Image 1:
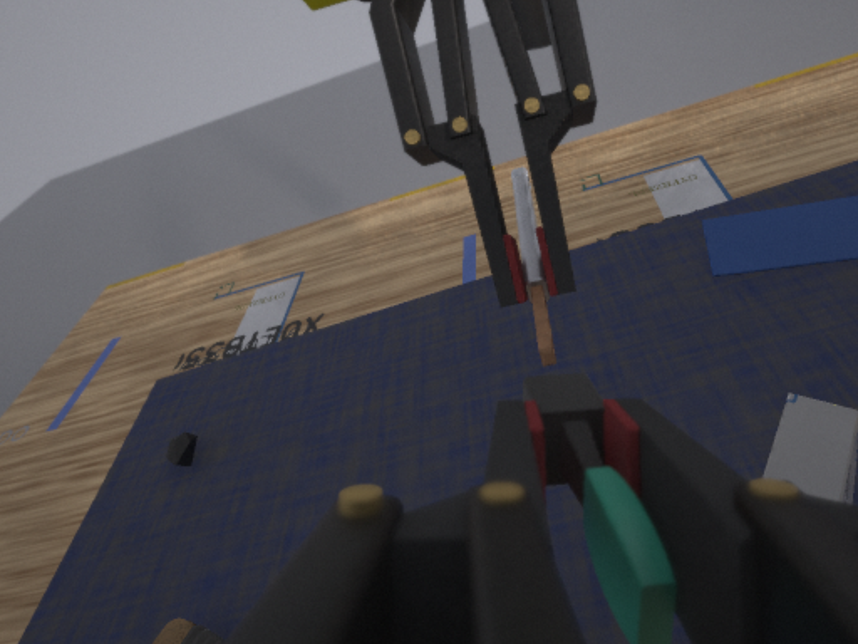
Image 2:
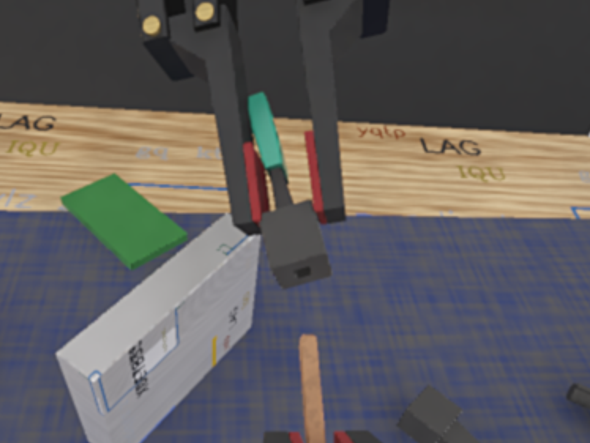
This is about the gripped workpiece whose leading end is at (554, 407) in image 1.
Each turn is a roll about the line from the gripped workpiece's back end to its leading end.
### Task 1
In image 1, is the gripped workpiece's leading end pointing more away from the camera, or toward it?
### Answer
Away
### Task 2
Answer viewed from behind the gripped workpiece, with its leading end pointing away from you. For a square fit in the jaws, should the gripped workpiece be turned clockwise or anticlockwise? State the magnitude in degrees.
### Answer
1 degree anticlockwise
